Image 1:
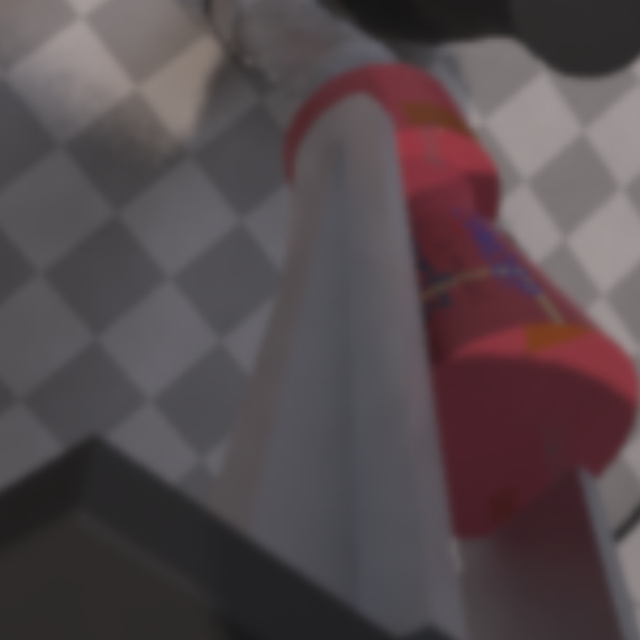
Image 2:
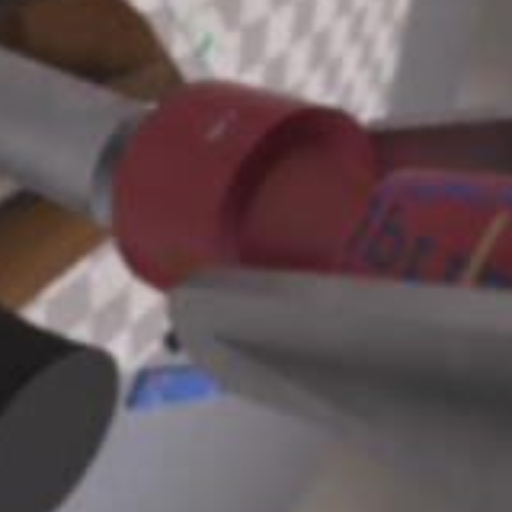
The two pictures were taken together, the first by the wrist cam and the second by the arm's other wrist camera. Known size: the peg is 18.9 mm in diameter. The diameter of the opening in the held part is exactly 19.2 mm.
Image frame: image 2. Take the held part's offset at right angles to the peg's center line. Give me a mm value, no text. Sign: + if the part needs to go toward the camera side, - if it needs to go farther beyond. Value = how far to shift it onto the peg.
-5

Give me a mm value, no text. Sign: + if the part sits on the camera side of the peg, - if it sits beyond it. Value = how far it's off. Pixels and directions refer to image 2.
5

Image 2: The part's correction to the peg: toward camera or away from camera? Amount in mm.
Away from camera, 5 mm.

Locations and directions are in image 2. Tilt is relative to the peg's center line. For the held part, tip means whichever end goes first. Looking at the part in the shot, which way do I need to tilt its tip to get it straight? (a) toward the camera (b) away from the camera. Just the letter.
a

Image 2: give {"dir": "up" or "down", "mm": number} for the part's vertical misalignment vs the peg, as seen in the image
{"dir": "up", "mm": 2}
